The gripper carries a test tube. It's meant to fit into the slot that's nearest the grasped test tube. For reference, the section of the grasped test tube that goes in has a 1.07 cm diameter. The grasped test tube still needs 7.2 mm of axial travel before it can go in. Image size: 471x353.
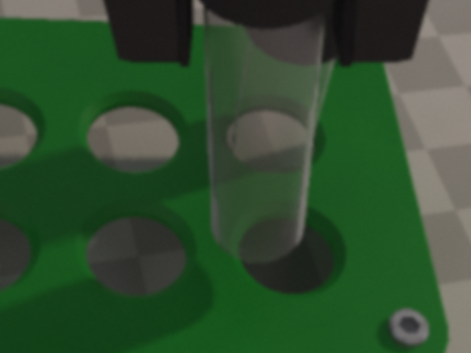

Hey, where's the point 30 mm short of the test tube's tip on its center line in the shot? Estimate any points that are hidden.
[262, 57]
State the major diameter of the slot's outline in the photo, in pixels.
99 px
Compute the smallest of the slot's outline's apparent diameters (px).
79 px
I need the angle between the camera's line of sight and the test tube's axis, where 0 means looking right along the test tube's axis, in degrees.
31°
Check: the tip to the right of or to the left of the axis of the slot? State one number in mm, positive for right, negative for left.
-4.2
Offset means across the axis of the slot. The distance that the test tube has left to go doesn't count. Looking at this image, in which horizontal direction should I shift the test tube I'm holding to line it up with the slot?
To the right.
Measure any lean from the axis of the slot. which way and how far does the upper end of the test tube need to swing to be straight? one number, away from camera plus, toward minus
+6°
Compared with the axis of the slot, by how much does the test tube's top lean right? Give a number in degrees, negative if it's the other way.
-6
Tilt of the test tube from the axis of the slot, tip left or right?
right
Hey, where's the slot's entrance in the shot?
[288, 247]
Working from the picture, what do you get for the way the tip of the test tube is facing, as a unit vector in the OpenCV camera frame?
[0.00, 0.57, 0.82]
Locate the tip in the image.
[257, 227]
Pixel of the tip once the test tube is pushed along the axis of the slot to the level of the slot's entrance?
[249, 261]
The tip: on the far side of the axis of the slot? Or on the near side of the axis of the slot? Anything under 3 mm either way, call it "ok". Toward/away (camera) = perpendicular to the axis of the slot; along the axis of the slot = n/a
near side
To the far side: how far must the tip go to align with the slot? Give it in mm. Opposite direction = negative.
3.6
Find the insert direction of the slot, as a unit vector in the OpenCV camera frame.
[-0.13, 0.63, 0.76]
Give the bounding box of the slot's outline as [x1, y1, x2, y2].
[239, 208, 337, 289]
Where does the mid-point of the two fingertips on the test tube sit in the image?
[263, 44]
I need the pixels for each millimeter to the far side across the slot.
6.5
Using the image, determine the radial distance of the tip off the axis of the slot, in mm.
5.6 mm
